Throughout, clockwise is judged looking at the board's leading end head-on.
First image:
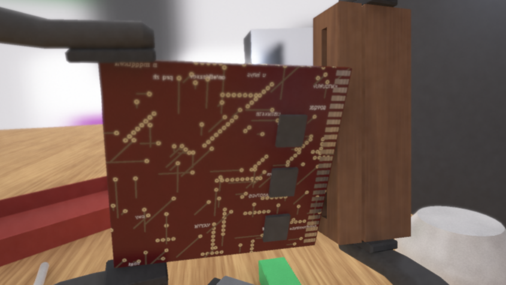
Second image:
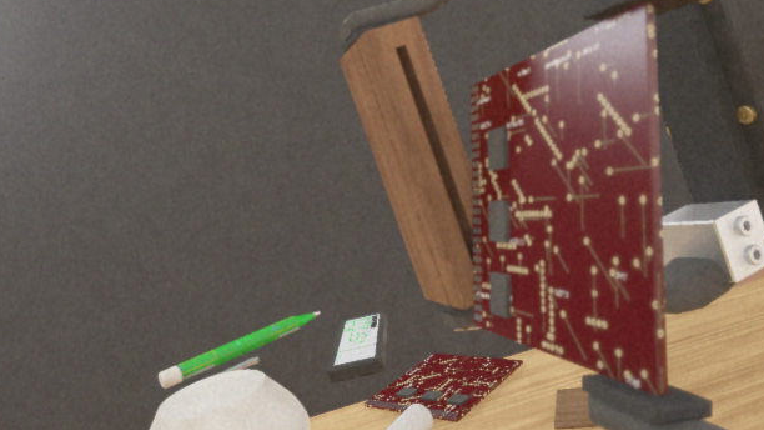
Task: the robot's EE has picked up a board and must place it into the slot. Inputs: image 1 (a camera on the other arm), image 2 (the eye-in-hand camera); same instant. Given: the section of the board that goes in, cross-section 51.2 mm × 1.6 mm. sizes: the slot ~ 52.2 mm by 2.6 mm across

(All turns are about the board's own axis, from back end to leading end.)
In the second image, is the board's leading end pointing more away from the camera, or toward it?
away
